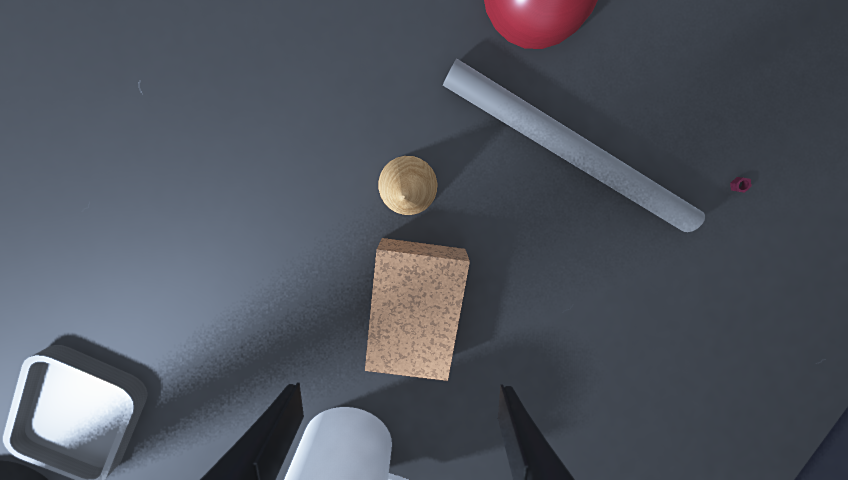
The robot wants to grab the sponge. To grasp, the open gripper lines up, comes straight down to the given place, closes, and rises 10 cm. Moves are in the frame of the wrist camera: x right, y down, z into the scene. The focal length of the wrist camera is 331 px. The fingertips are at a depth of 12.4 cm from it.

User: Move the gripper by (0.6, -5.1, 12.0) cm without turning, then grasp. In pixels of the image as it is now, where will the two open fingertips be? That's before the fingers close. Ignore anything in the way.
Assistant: (370, 253) and (470, 253)

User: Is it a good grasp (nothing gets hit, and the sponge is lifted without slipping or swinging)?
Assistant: Yes

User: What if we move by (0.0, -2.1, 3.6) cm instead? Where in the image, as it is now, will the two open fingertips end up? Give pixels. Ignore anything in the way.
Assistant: (329, 321) and (482, 322)

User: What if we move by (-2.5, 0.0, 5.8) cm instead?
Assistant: (295, 348) and (429, 349)
